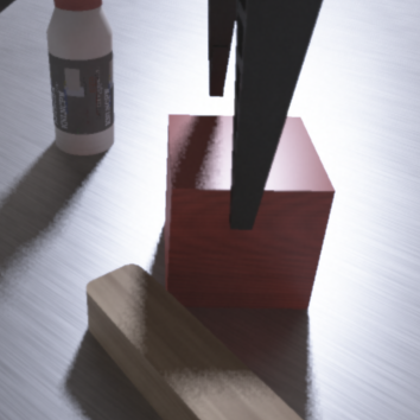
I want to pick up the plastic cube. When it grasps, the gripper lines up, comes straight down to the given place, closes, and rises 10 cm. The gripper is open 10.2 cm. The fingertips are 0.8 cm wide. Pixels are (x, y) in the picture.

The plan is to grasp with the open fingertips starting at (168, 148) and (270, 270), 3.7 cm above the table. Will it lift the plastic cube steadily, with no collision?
Yes
